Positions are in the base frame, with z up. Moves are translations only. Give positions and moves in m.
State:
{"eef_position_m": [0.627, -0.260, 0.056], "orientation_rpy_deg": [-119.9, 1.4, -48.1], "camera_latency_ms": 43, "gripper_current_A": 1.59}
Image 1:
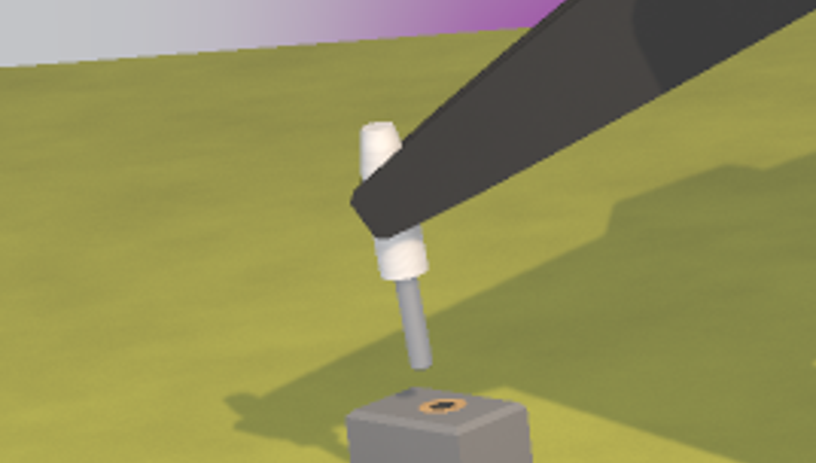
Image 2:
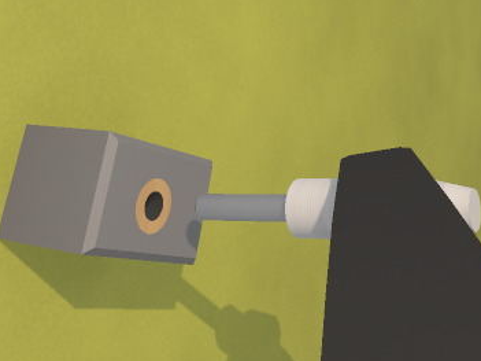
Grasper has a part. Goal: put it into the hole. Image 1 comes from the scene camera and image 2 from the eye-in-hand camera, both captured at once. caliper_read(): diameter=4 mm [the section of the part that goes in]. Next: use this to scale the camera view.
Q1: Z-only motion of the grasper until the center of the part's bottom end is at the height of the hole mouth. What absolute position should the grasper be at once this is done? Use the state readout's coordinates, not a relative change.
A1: [0.627, -0.260, 0.049]
